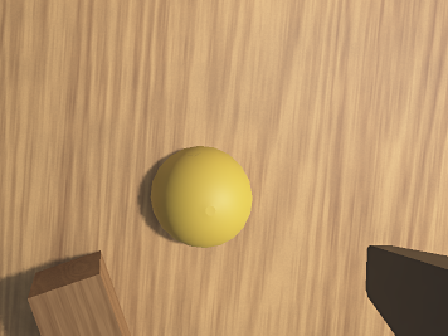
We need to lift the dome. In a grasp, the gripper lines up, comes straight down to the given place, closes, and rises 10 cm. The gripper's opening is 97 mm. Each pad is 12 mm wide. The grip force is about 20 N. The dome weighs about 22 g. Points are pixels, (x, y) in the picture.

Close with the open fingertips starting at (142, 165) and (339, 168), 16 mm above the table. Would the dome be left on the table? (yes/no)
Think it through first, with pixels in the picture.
Way in: clear.
The fingers overlap it by 7 mm from their tips.
They only catch its edge, so the first finger pushes it aside.
Answer: yes
